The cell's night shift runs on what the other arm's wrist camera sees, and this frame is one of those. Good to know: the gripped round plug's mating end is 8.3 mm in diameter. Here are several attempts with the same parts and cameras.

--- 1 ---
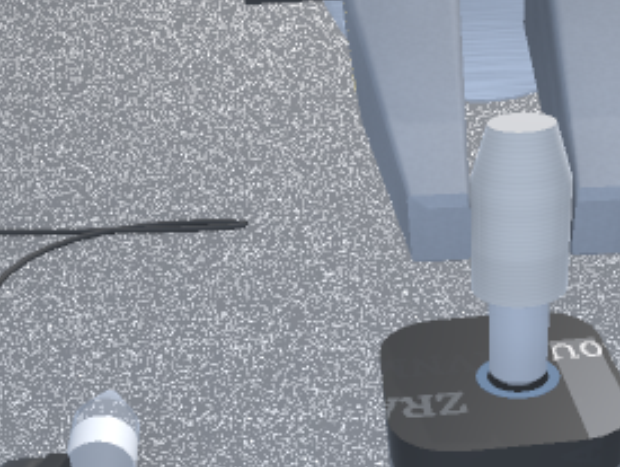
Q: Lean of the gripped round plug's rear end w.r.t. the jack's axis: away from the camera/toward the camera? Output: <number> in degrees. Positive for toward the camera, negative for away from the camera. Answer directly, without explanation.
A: 0
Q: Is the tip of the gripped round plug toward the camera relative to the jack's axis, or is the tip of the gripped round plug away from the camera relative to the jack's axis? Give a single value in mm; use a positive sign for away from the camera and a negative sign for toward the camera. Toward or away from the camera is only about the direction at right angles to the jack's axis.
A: 0
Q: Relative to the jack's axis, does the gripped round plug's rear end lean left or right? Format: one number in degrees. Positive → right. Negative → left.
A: 0
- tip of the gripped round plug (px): x=517, y=375
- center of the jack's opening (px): x=517, y=376

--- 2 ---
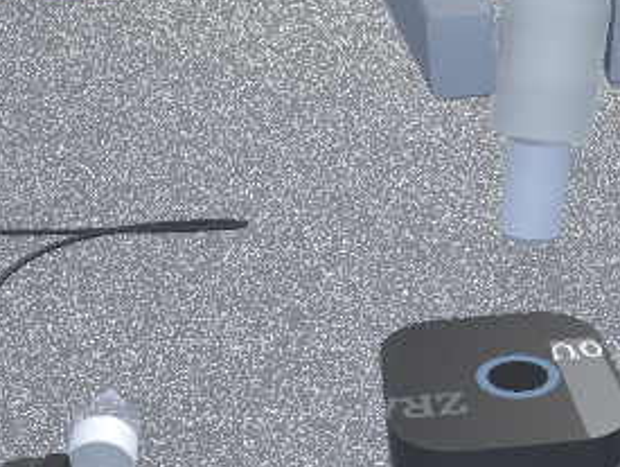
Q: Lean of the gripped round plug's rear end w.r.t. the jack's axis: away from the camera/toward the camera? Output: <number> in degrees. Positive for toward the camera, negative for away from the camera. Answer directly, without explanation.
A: -6
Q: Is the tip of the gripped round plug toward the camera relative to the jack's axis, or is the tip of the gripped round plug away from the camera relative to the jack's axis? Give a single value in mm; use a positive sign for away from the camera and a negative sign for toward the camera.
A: 3
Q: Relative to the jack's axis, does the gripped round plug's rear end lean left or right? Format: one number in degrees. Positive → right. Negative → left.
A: 6
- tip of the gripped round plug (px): x=527, y=239
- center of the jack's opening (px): x=517, y=376

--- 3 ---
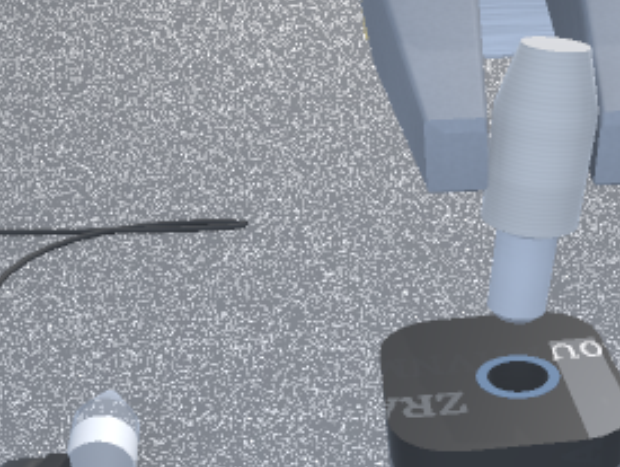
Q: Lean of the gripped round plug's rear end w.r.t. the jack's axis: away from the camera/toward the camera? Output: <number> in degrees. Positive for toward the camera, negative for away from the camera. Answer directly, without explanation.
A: -1
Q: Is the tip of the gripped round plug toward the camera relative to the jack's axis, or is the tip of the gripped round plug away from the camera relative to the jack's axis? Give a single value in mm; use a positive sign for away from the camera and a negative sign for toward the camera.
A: 3
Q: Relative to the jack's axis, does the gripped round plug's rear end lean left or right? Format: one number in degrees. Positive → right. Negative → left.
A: 7
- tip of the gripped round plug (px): x=515, y=314
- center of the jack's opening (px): x=517, y=376

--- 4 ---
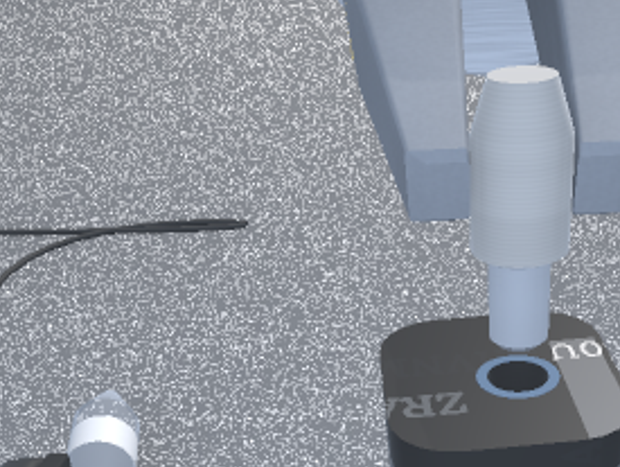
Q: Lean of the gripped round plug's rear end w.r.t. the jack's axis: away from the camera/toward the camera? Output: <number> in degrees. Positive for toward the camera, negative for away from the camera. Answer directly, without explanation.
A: 0
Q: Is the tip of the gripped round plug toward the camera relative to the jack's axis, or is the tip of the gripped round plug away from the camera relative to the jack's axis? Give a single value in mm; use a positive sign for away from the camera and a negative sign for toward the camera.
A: 0
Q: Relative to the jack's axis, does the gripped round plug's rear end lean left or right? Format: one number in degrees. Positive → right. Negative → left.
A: 0
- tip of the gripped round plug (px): x=518, y=341
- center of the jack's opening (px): x=517, y=376

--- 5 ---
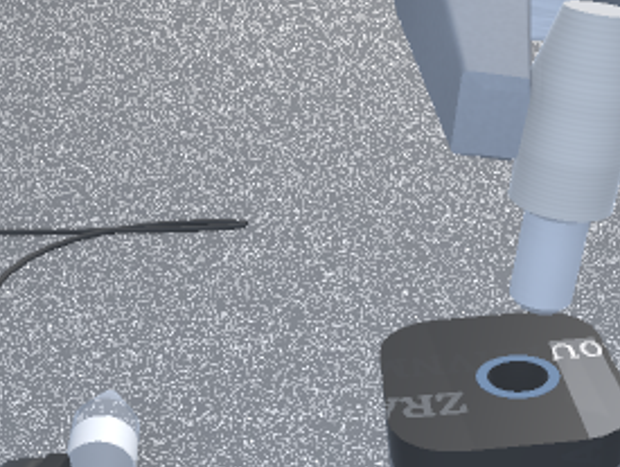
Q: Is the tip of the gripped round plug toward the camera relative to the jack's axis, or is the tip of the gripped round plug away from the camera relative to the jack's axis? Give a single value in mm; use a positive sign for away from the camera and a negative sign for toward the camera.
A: -4
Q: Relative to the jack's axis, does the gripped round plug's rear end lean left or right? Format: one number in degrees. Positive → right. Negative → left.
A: 9
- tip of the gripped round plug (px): x=538, y=304
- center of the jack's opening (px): x=517, y=376

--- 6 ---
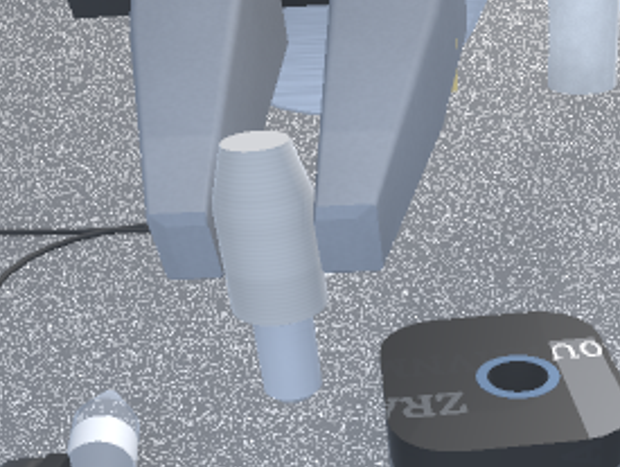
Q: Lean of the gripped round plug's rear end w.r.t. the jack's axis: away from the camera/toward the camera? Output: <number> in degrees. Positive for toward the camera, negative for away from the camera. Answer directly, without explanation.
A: 0
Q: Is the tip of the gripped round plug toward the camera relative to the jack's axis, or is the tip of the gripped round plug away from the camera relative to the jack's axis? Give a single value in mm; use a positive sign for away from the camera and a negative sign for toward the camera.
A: 0
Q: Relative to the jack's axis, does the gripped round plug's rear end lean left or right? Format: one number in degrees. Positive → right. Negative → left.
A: 0
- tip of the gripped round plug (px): x=294, y=392
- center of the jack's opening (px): x=517, y=376

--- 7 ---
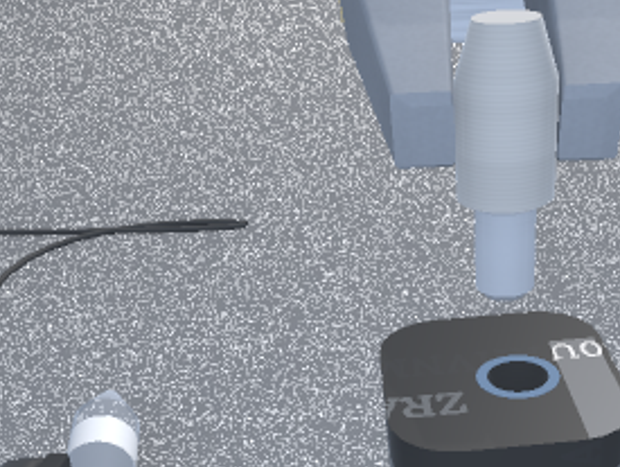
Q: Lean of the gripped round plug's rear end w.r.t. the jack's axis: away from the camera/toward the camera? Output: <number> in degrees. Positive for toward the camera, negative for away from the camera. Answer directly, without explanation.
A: 0
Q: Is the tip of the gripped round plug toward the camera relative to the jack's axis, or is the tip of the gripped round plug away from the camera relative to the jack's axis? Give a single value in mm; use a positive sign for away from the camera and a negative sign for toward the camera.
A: 5
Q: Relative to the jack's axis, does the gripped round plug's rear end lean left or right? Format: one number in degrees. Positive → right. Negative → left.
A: 0
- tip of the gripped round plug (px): x=504, y=292
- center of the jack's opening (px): x=517, y=376

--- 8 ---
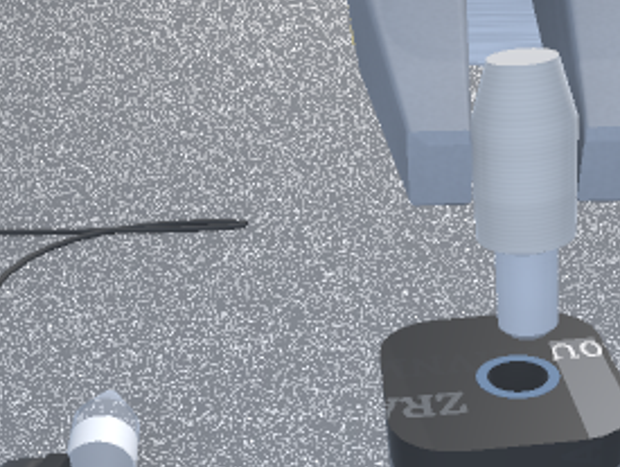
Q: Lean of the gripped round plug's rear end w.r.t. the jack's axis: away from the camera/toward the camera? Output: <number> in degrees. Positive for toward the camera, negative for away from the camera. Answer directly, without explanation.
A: 0
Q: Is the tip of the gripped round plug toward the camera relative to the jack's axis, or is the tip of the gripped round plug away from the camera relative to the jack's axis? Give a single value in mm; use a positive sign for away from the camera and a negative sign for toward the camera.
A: 0
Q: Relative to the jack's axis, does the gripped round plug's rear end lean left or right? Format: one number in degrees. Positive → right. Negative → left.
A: -2
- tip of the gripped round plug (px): x=528, y=329
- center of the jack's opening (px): x=517, y=376
